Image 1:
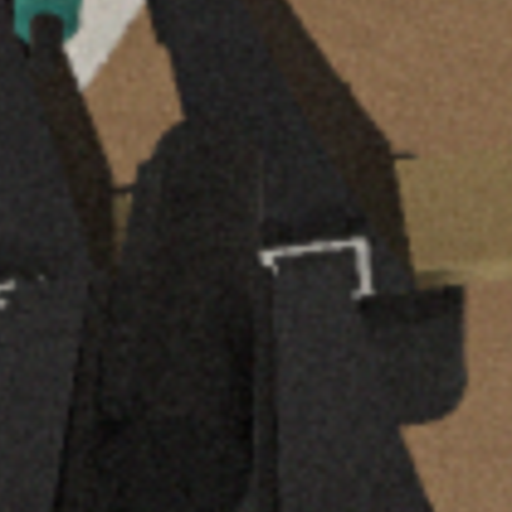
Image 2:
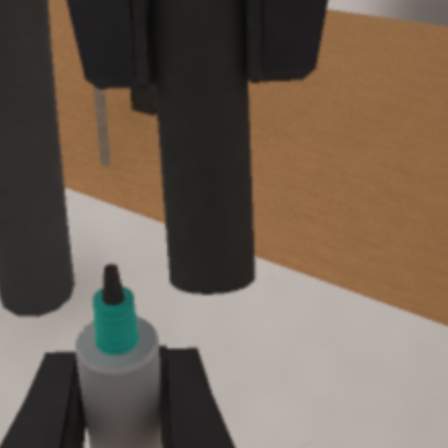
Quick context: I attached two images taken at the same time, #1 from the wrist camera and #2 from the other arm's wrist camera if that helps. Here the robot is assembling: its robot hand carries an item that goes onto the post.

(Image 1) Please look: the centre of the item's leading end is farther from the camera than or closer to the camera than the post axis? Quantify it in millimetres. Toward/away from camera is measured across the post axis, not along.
7.9 mm farther

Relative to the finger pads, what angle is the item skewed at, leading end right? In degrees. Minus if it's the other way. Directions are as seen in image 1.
2

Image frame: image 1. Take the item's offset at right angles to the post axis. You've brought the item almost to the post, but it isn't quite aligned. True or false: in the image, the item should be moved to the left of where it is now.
True

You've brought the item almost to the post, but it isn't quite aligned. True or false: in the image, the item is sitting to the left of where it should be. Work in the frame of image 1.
False

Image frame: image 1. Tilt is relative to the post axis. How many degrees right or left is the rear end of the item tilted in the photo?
7° left.

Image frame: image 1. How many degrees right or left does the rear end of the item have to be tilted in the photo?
7° right.

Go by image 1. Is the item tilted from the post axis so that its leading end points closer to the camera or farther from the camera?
farther

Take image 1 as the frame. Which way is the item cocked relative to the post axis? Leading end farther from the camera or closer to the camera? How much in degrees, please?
20° farther
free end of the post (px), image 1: (44, 70)
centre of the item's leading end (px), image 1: (207, 161)
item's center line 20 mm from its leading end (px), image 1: (194, 290)
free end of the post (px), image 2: (110, 268)
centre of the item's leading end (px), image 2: (212, 280)
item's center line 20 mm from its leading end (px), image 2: (203, 128)
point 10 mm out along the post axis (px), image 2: (106, 213)
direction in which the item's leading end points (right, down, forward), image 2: [0.07, 0.97, 0.22]
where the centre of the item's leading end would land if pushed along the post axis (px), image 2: (210, 312)
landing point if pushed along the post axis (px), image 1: (205, 116)

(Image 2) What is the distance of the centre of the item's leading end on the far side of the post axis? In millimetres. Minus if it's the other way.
-10.7

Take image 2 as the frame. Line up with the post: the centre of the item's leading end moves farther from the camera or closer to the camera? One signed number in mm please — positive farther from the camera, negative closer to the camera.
10.7
